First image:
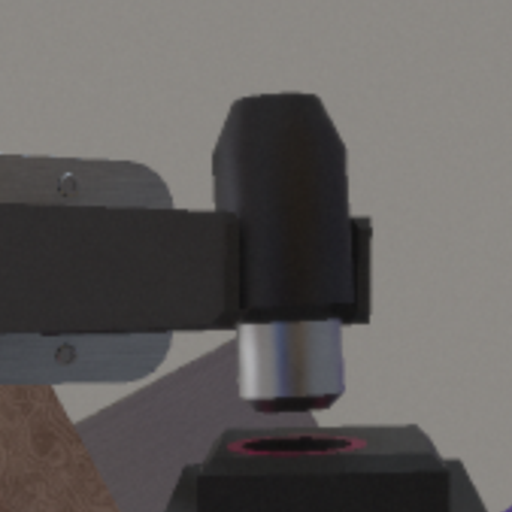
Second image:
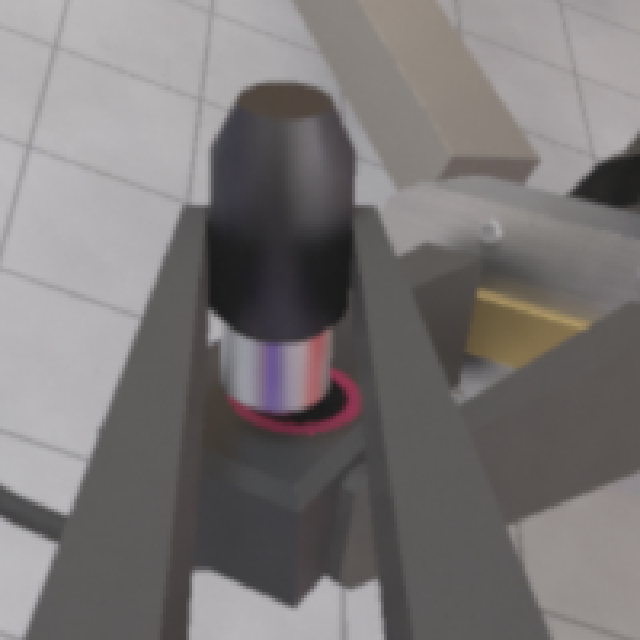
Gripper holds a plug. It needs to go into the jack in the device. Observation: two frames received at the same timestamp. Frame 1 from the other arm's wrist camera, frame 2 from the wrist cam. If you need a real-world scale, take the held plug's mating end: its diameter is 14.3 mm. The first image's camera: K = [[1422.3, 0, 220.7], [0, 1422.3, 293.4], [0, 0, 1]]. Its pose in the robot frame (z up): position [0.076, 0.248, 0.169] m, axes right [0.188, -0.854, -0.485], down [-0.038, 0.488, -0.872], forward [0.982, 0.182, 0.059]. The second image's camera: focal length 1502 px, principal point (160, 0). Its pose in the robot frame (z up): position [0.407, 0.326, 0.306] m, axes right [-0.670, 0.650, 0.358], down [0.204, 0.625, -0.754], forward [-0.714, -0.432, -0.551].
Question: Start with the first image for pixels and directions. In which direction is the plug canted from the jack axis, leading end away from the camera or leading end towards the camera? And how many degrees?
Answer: towards, 2.8 degrees
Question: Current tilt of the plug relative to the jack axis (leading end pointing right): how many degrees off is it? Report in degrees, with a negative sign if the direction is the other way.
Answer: +1.4
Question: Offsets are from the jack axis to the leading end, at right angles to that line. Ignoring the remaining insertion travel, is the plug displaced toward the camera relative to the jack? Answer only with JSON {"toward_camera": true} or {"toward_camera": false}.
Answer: {"toward_camera": false}
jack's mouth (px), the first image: (296, 444)
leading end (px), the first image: (292, 409)
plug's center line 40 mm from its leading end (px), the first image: (276, 115)
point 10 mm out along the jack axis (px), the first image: (294, 368)
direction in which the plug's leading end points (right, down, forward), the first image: [0.05, 1.00, -0.02]
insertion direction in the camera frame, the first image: [0.03, 1.00, 0.03]
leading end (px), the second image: (274, 392)
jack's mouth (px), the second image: (294, 395)
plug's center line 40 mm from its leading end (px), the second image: (284, 115)
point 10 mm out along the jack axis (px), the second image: (297, 330)
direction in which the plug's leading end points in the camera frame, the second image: [-0.01, 0.94, 0.34]
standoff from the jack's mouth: 3.9 mm
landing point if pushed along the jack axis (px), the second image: (273, 418)
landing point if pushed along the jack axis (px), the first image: (293, 438)
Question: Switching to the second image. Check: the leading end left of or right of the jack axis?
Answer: left
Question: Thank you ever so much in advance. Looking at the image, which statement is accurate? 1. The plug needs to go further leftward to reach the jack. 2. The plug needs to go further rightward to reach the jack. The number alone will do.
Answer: 2
